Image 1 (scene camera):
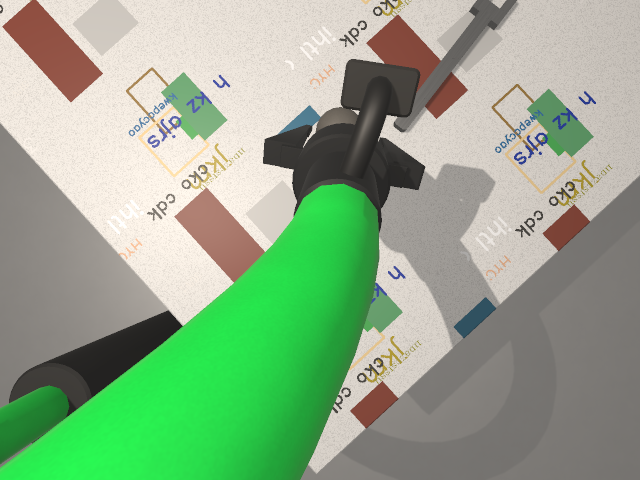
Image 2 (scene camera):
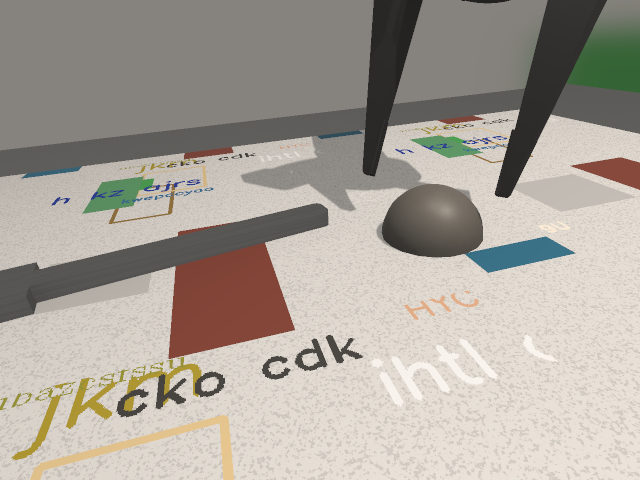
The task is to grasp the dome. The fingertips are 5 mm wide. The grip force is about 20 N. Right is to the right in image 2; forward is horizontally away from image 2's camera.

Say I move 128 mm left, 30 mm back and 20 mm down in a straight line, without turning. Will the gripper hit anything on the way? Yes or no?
Yes
